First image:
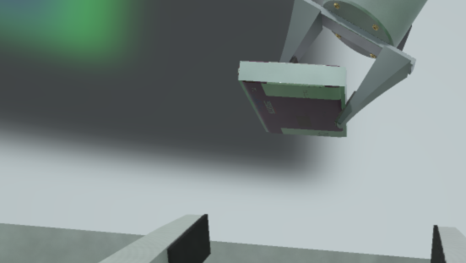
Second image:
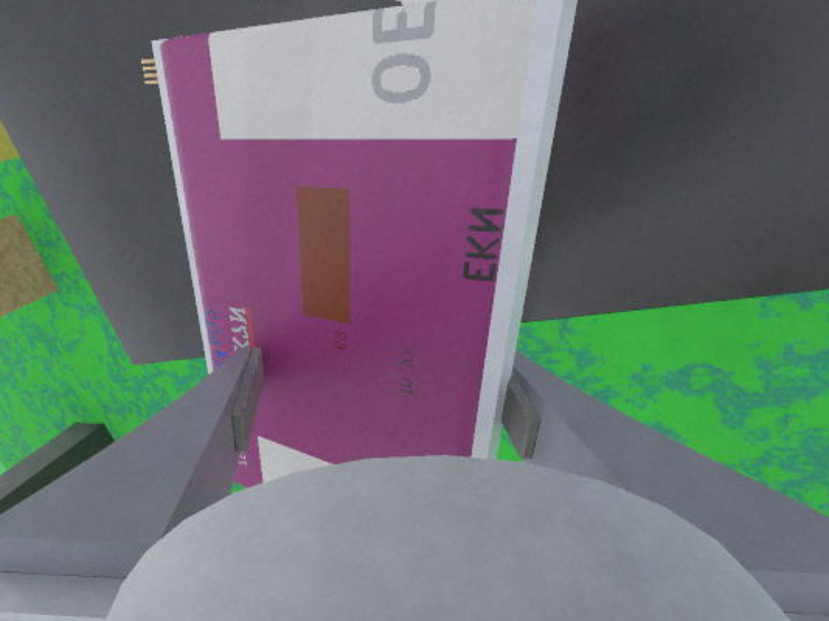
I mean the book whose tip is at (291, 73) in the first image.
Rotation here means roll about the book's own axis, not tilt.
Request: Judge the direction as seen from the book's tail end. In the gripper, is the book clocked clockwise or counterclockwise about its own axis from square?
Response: Clockwise
